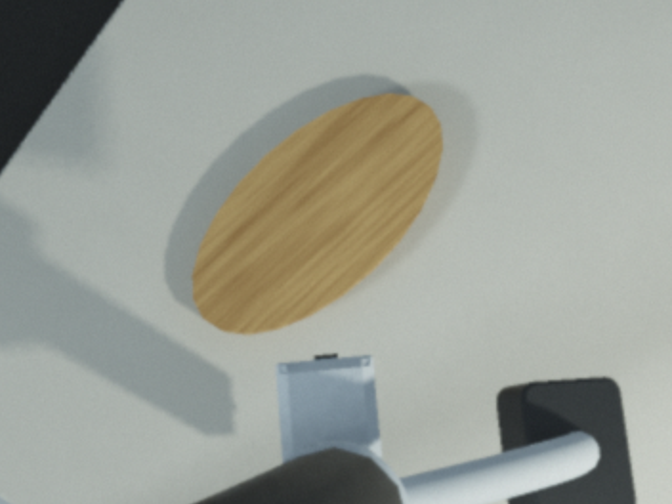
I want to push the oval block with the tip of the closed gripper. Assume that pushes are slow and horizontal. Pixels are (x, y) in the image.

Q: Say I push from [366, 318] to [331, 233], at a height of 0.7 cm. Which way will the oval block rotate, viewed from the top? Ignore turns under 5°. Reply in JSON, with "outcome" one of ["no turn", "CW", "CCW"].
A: {"outcome": "no turn"}
